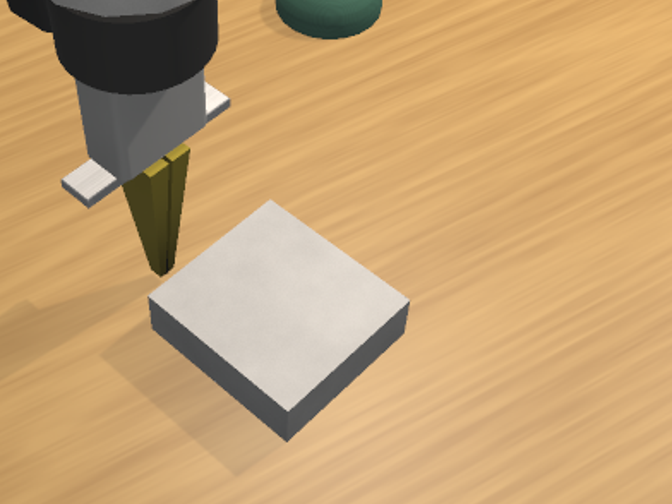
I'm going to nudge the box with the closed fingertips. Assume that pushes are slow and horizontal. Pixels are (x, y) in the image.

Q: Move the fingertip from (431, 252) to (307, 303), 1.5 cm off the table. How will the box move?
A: It slides along with almost no turn.
